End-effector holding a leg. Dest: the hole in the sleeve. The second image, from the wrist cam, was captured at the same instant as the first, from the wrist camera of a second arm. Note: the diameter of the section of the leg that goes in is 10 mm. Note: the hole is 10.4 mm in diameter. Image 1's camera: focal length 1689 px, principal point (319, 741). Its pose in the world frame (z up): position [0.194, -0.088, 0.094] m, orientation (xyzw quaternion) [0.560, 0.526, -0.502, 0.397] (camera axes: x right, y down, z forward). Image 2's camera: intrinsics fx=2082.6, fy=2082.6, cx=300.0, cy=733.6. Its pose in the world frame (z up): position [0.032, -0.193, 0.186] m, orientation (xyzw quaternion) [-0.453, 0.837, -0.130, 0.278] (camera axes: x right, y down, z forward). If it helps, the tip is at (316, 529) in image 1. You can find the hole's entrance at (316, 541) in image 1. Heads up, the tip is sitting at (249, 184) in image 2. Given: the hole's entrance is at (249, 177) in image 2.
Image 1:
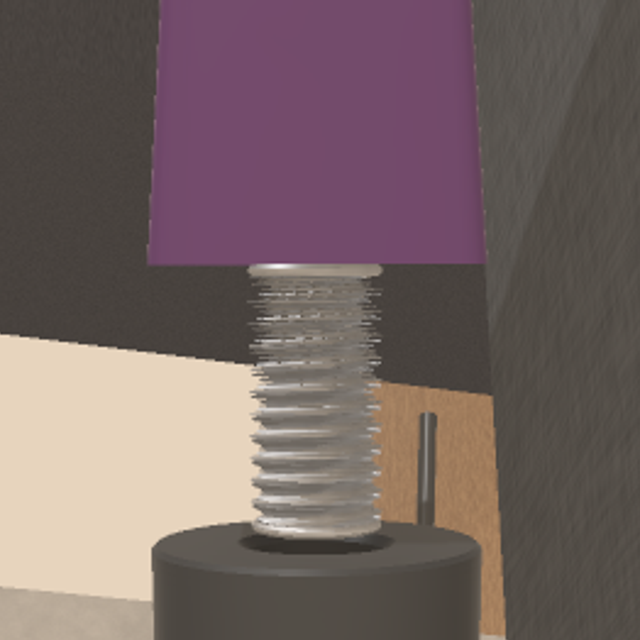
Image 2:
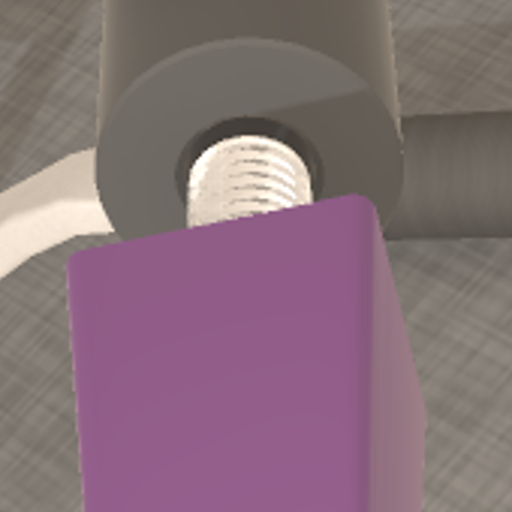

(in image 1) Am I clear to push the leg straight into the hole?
Yes. It's lined up and straight, so push it straight in.
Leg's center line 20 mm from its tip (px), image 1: (315, 250)
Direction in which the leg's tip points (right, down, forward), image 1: [0.00, 0.96, 0.27]
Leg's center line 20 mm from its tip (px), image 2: (252, 352)
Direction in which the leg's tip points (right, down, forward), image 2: [-0.03, -0.78, 0.63]
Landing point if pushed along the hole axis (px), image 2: (249, 177)
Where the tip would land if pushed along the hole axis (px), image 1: (316, 541)
